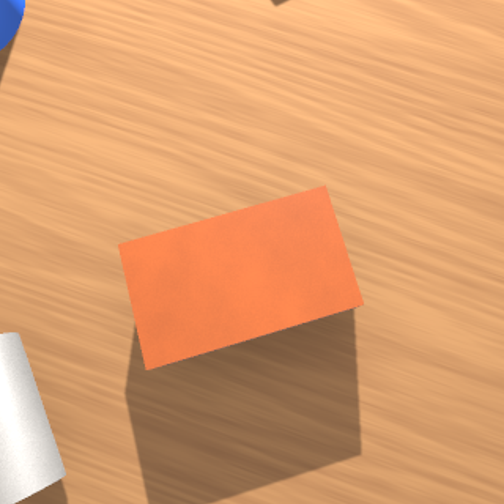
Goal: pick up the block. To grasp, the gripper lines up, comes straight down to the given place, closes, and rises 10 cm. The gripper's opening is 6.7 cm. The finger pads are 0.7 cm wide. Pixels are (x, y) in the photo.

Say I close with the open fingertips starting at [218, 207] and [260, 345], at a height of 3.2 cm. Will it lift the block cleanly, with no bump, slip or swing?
Yes
